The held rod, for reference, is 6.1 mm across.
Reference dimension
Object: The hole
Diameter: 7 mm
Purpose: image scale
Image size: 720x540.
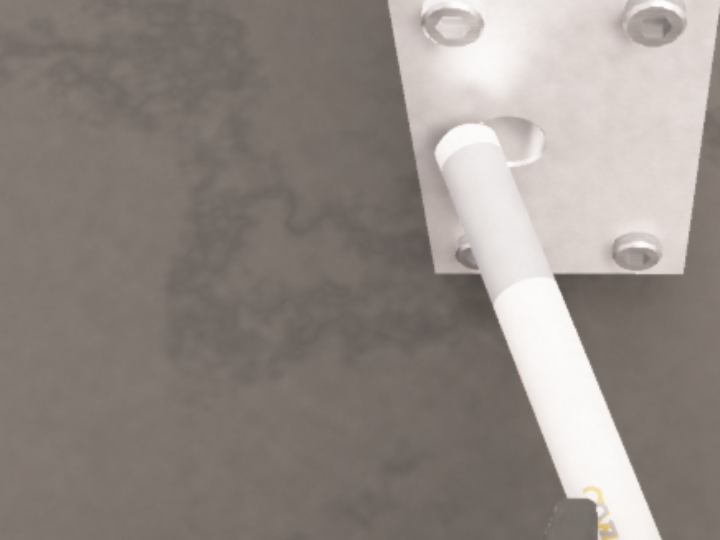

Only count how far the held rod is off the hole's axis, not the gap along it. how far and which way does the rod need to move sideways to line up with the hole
4.4 mm right
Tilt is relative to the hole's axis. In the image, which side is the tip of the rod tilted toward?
Left
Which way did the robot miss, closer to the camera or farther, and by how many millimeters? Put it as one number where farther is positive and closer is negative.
-2.9 mm
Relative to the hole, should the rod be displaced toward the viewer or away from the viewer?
Away from the viewer
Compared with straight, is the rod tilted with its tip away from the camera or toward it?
It's tilted with its tip toward the camera.
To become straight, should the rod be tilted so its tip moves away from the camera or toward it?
It should be tilted so its tip moves away from the camera.
